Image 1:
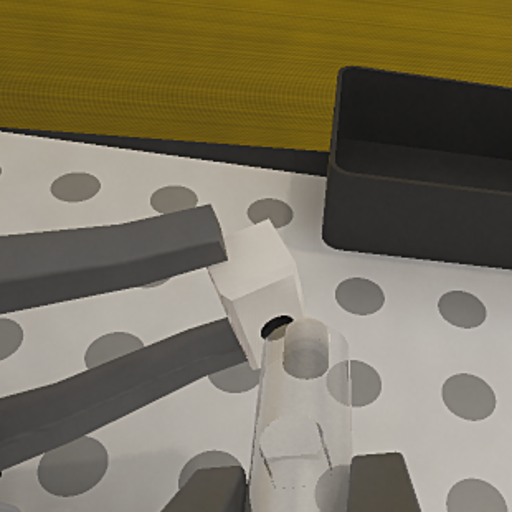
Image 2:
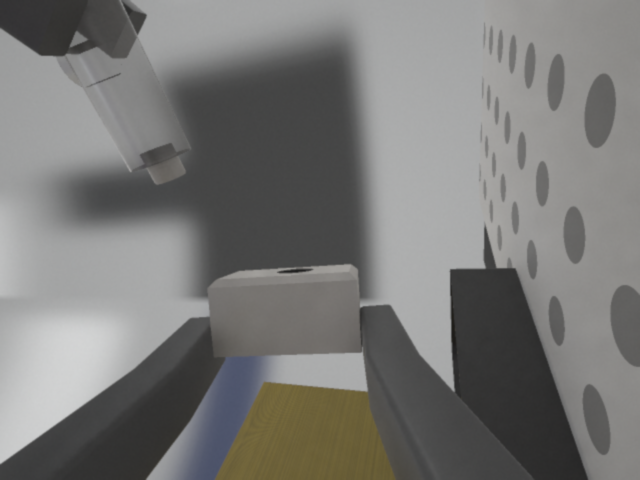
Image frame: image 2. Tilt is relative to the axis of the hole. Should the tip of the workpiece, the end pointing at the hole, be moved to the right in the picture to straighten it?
No
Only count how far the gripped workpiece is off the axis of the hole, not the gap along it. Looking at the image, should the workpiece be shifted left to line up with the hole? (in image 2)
No
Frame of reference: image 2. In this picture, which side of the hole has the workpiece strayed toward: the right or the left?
It has strayed toward the left.
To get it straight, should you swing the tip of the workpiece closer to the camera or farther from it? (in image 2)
closer
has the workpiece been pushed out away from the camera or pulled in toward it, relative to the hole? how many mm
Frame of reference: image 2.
pushed out away from the camera, 12.4 mm
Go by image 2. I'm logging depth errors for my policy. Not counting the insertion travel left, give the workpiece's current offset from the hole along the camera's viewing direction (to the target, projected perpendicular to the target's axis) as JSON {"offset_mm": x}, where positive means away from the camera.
{"offset_mm": 12.4}
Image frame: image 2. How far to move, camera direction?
12.4 mm toward the camera.
